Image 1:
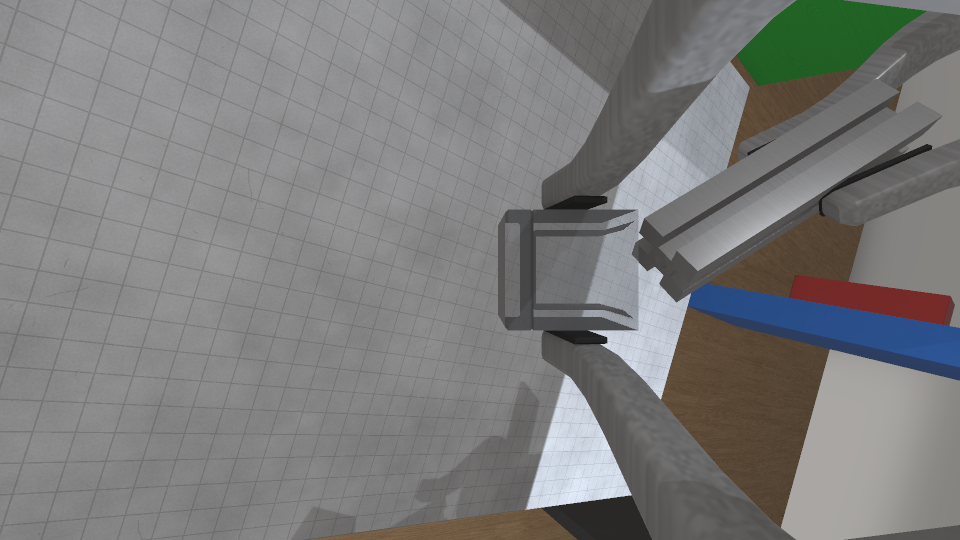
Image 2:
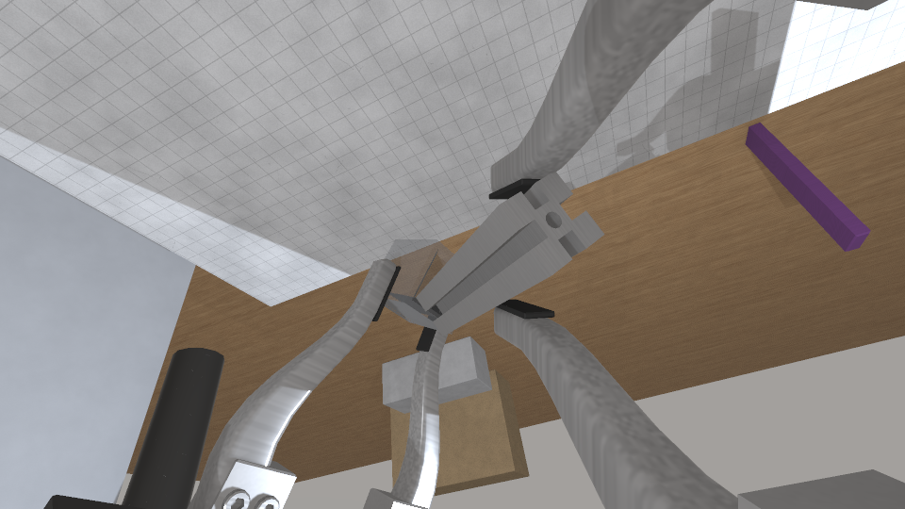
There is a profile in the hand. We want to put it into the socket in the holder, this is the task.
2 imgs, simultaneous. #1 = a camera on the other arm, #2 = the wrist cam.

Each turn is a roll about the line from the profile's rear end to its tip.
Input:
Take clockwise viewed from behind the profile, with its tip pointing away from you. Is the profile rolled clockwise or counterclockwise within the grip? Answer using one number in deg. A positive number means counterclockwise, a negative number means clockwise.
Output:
+29.3

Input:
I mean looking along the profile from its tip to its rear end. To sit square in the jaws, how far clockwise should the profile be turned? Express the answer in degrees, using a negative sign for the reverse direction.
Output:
-29.3

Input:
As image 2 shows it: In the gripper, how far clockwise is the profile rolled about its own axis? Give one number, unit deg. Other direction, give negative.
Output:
-29.3

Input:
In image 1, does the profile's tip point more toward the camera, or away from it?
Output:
toward

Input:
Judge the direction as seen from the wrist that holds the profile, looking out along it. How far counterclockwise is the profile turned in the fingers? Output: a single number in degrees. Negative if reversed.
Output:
+29.3
